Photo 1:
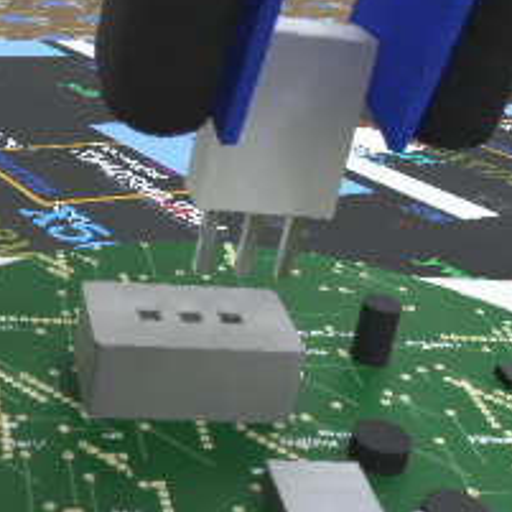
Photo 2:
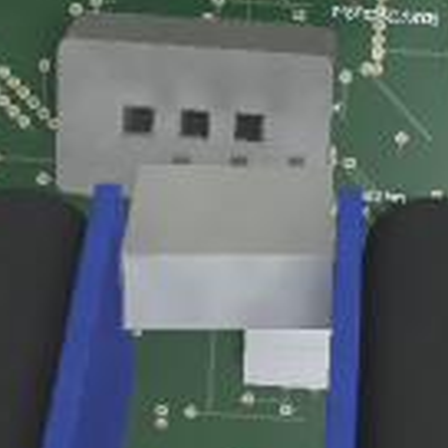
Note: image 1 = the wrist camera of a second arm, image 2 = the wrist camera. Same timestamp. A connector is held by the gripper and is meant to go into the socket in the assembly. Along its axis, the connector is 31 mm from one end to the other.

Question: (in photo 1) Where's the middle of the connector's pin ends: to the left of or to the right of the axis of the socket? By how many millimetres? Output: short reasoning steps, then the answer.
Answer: Leading end at x=240, y=273, socket at x=190, y=315
Gap along the axis ≈ 6.7 mm
Pushed straight in, it lands at x=231, y=322
Its miss has a component of 41.7 px to the right
Scale that way ≈ 8.36 px/mm
Offset = 41.7 / 8.36 = 5.0 mm
Final answer: 5.0 mm right

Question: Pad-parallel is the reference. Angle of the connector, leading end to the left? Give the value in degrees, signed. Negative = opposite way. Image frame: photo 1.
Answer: 3

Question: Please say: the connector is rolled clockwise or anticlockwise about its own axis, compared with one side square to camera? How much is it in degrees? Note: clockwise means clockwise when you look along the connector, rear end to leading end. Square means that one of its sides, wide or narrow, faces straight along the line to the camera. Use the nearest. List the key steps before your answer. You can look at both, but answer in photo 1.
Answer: Across its leading end, its midline runs from x=193, y=269 to x=287, y=276
Square to the camera, that would run from x=192, y=261 to x=289, y=285
So it's rolled about 23° anticlockwise
Final answer: 23° anticlockwise

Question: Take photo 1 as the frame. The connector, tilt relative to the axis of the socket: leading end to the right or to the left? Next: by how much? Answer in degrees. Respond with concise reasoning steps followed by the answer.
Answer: Leading end at x=240, y=273
30 mm back along its center line: x=298, y=31
If it were straight, that would be at x=286, y=29
The difference has a component of 12.5 px to the right
At about 9.33 px/mm, that's 12.5 / 9.33 = 1.3 mm
Its rear end leans asin(1.3 / 30) = 2° that way, so its leading end points to the left
Final answer: 2° left

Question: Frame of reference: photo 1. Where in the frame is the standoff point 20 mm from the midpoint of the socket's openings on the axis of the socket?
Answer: x=216, y=163

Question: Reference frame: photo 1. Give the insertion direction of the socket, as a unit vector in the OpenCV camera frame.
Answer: [-0.10, 0.92, 0.39]

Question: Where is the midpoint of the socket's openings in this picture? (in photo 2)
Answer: x=193, y=125

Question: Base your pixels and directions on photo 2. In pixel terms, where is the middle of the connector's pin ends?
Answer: x=239, y=164

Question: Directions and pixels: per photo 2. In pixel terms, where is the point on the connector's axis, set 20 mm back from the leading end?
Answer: x=233, y=243

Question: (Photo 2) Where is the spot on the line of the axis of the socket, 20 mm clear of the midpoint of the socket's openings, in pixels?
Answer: x=170, y=197

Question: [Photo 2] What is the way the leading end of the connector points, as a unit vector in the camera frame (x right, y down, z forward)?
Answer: [-0.05, -0.33, 0.94]

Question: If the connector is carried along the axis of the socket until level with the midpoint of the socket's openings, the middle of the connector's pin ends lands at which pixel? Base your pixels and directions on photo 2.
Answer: x=245, y=141

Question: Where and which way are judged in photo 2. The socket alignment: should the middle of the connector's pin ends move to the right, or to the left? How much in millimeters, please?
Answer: 5.0 mm left
